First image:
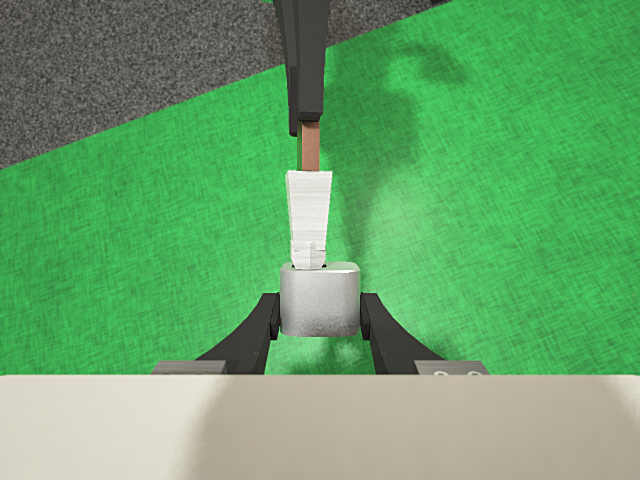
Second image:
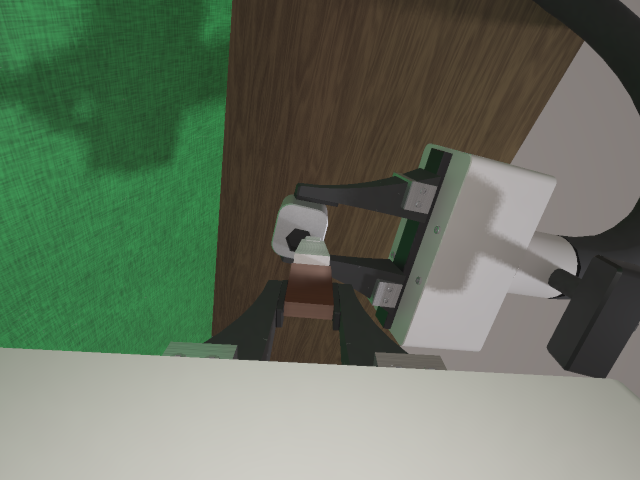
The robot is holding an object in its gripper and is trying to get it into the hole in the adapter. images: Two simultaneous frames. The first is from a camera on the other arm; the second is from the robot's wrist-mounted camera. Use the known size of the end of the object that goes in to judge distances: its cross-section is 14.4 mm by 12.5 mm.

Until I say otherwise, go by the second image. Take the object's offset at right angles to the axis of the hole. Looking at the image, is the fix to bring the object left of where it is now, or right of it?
The fix is to bring it left.

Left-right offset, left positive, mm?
-7.4 mm

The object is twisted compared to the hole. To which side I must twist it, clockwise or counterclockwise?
Clockwise

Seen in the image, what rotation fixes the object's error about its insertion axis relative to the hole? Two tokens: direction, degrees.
clockwise 9

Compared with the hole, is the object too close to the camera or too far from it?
Too far

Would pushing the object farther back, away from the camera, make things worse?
Yes
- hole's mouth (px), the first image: (309, 265)
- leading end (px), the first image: (307, 267)
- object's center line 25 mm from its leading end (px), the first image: (307, 201)
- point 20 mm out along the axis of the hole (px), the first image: (309, 215)
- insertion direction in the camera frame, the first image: [0.00, 1.00, 0.06]
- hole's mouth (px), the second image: (299, 241)
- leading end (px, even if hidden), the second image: (312, 245)
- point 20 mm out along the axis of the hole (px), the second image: (297, 254)
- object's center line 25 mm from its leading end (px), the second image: (311, 262)
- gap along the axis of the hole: 0.3 mm
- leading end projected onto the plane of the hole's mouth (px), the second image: (312, 244)
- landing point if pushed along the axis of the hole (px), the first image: (307, 268)
